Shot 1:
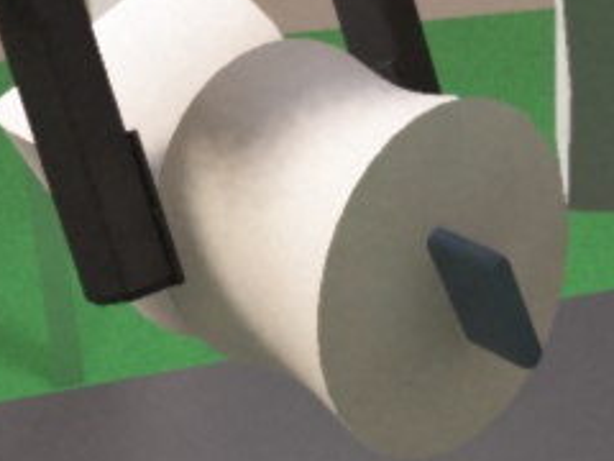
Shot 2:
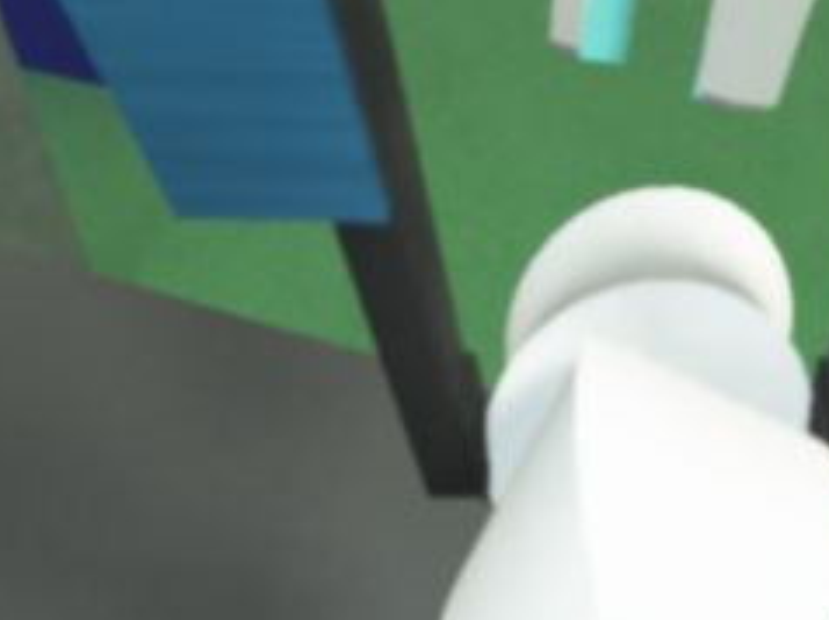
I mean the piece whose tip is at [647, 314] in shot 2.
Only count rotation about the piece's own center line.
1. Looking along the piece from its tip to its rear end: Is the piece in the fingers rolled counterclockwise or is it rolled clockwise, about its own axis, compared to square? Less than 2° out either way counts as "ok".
Counterclockwise

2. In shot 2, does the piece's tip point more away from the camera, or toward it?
Away

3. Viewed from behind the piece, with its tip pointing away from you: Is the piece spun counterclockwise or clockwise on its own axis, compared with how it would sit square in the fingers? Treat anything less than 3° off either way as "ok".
Clockwise

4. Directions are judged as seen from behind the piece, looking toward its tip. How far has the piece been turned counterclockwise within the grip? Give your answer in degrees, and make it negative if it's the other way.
-27
